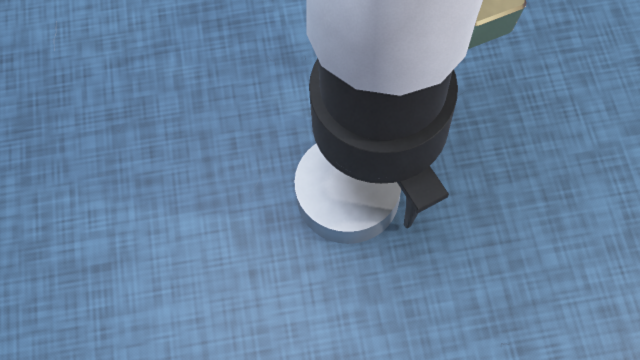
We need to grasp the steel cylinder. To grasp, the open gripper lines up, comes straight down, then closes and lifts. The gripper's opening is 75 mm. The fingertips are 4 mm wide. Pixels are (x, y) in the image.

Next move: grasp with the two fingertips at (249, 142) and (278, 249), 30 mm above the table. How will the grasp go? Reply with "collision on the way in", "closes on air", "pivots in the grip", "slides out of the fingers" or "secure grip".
closes on air
